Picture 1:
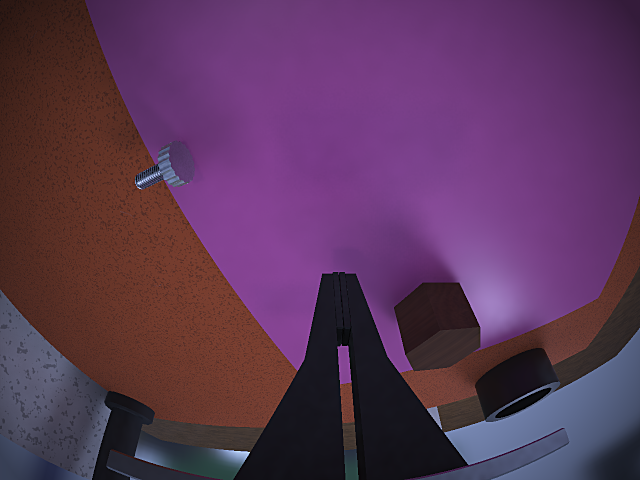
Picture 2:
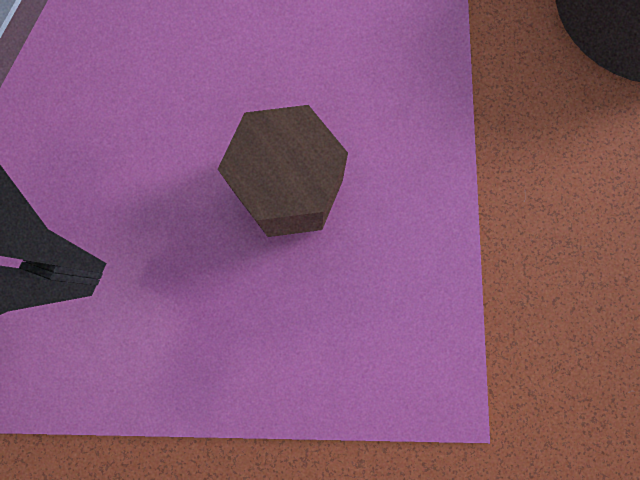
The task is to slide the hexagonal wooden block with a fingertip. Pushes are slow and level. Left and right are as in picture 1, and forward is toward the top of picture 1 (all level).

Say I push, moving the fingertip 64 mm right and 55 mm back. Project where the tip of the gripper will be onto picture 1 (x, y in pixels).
[440, 343]

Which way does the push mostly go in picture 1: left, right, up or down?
right

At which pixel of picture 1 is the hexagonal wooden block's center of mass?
[437, 327]

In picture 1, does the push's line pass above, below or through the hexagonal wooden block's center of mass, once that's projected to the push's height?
Through it

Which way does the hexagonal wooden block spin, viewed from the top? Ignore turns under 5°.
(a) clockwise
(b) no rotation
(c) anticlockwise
b

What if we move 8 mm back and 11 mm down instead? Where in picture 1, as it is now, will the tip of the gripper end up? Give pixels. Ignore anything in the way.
[335, 277]
